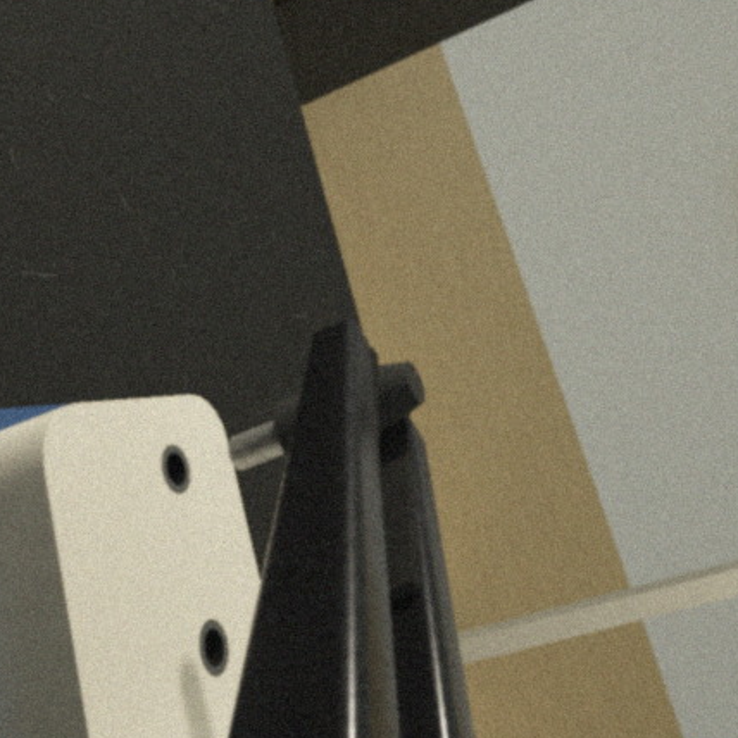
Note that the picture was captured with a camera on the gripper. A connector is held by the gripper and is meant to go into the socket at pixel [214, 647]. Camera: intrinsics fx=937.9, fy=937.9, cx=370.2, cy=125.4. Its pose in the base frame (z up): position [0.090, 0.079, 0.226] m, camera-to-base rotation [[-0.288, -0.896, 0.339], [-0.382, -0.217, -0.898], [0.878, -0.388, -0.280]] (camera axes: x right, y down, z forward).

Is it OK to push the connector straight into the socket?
Not yet. Tilt the connector's back end 3° toward the bottom of the picture, pivoting on its leading end. Shift the connector 0.028 m toward the bottom of the picture and 0.010 m away from the viewer. Then slide it straight in.
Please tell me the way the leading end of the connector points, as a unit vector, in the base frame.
[-0.04, 0.02, -1.00]
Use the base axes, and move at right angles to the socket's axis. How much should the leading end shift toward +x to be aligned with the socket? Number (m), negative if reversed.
-0.028
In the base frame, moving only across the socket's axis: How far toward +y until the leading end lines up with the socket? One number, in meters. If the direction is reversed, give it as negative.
-0.010
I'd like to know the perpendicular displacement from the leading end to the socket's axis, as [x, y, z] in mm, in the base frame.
[-28.0, -9.7, 0.0]
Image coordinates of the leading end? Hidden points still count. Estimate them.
(233, 455)
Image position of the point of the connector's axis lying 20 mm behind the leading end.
(338, 413)
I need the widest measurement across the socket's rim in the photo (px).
39
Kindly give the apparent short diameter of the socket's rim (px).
20
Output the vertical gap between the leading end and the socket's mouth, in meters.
0.018
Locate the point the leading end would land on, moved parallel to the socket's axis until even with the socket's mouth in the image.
(145, 485)
